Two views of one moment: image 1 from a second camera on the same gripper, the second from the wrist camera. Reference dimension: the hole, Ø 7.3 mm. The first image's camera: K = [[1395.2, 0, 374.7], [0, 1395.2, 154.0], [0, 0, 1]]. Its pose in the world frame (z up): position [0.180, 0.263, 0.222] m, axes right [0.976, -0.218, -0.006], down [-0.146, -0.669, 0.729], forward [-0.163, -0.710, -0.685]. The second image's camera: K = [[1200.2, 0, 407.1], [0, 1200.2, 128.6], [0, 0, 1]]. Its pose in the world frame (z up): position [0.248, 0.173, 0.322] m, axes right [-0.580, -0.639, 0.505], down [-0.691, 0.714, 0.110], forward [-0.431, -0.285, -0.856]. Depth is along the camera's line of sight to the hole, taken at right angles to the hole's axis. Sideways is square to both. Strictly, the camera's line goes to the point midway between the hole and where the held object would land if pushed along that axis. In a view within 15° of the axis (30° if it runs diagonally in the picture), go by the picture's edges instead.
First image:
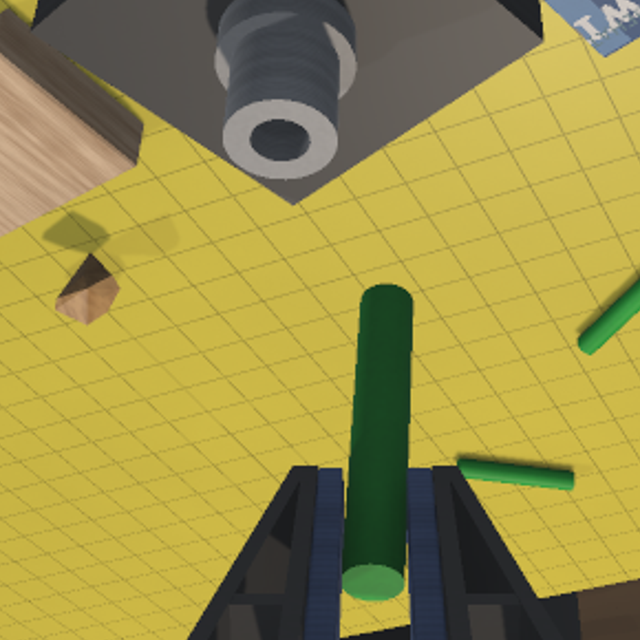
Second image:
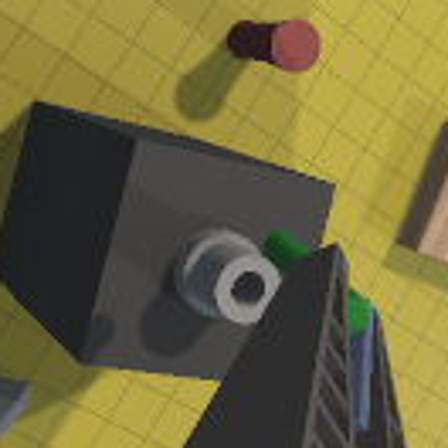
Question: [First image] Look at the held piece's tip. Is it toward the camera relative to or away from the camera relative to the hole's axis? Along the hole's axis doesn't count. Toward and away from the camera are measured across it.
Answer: Away

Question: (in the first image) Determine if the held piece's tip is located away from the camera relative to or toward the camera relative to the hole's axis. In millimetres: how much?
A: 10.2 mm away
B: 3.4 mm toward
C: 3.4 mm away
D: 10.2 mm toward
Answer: C

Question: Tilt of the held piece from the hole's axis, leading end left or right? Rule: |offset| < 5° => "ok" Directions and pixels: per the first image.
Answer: ok

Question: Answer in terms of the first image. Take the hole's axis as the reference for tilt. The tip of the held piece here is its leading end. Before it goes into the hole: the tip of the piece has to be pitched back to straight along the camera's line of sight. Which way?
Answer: Toward the lens

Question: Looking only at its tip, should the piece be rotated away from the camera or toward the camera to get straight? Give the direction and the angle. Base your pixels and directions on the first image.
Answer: Toward the camera, 7°
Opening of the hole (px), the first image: (280, 140)
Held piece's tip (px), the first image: (387, 302)
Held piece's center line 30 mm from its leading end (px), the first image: (375, 530)
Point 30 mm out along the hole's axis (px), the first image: (265, 347)
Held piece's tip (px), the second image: (278, 247)
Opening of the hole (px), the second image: (248, 289)
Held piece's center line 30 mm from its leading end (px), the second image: (340, 302)
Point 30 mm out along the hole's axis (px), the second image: (315, 327)
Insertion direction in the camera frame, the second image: [-0.50, -0.11, 0.86]
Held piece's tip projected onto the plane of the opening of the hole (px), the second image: (233, 226)
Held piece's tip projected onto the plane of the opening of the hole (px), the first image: (387, 163)

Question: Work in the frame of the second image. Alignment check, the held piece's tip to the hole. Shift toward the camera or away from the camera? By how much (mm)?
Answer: Away, 9.4 mm

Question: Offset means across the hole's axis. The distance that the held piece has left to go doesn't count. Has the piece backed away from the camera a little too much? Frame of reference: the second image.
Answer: No
